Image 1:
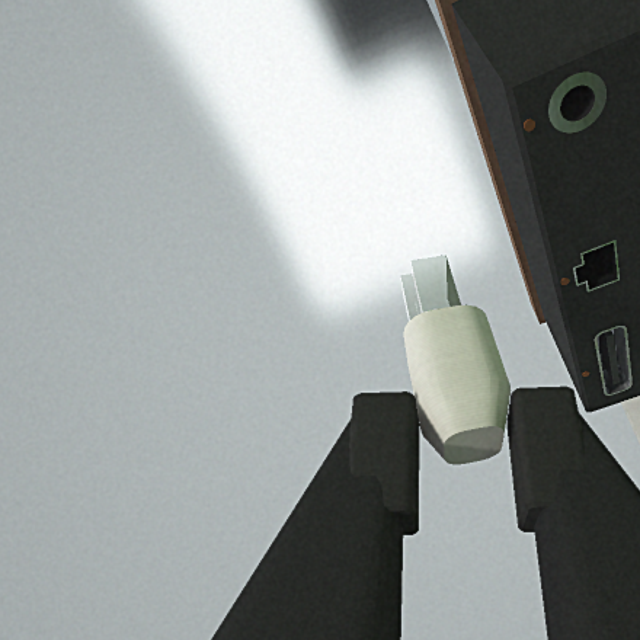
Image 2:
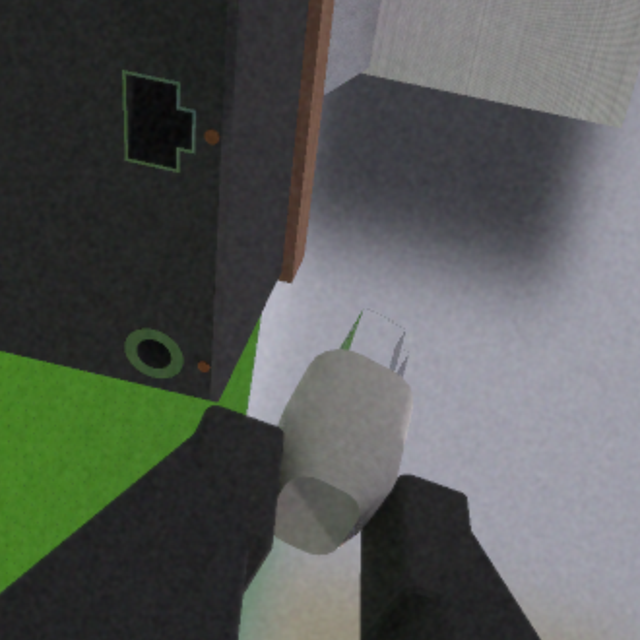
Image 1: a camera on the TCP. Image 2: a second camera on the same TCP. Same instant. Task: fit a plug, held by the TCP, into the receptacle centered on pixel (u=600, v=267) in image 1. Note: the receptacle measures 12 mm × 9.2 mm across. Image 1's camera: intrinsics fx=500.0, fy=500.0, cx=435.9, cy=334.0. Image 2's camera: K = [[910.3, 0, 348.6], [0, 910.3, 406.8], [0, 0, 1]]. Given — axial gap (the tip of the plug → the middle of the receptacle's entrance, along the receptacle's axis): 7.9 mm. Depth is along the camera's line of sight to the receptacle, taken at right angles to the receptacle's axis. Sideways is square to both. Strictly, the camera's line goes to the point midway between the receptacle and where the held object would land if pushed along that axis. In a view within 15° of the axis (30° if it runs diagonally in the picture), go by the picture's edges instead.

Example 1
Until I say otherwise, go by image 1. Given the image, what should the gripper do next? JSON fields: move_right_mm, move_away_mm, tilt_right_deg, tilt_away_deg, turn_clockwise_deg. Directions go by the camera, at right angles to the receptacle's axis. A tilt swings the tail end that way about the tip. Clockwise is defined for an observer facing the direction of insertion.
{"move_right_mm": 32.9, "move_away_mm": 25.3, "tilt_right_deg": 0, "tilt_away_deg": -4, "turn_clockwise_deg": -17}
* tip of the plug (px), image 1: (429, 279)
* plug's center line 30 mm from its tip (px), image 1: (465, 413)
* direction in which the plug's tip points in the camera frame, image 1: [-0.19, -0.76, 0.62]
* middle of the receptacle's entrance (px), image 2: (151, 122)
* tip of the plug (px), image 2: (367, 346)
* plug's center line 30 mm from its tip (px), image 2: (323, 483)
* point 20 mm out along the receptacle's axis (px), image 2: (91, 189)
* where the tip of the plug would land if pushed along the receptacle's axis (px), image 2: (376, 316)
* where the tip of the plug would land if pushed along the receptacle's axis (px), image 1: (423, 253)
